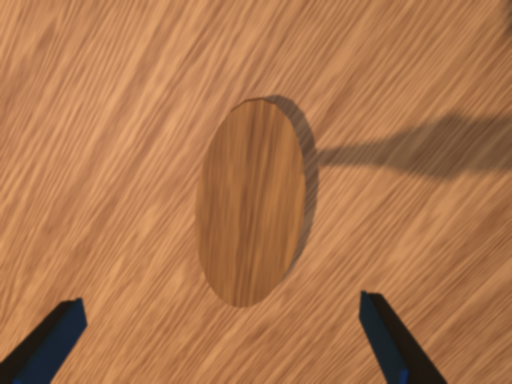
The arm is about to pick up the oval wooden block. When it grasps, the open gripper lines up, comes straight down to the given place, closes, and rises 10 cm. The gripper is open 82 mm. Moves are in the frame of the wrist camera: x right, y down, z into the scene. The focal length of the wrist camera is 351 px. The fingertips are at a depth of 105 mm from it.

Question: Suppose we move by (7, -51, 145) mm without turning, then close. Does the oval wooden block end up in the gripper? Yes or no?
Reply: Yes
